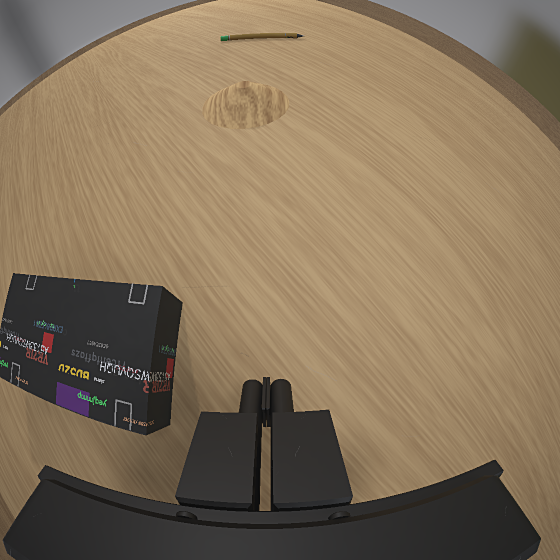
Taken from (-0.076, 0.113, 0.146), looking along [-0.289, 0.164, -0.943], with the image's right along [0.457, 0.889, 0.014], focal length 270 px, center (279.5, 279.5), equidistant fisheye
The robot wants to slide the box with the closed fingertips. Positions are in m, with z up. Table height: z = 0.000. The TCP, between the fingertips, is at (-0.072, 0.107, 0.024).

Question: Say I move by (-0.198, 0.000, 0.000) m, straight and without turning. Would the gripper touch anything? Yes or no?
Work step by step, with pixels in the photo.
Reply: Path of the gripper's tip: (266, 385) to (155, 125)
Height above the table: 0.024 m to 0.024 m
Nothing is in the way.
Answer: No
